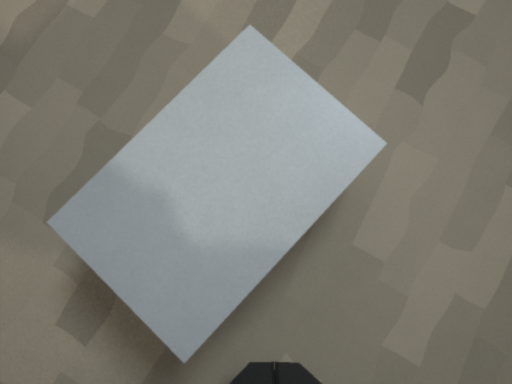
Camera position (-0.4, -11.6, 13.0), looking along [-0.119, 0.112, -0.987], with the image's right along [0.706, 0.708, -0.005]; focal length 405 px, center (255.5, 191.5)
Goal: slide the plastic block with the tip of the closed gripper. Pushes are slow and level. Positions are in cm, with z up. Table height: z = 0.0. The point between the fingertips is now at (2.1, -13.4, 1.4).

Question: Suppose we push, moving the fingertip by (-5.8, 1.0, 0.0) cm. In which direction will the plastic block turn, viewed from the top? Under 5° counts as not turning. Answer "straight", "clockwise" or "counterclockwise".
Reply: clockwise

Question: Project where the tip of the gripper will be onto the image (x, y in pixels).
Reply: (156, 197)

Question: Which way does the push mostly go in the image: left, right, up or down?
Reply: up

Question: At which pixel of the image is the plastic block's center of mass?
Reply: (225, 194)

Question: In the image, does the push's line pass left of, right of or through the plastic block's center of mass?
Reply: Left of it

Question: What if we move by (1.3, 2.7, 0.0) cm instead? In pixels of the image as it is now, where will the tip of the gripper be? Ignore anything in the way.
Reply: (376, 336)

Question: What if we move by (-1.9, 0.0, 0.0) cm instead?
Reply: (225, 322)
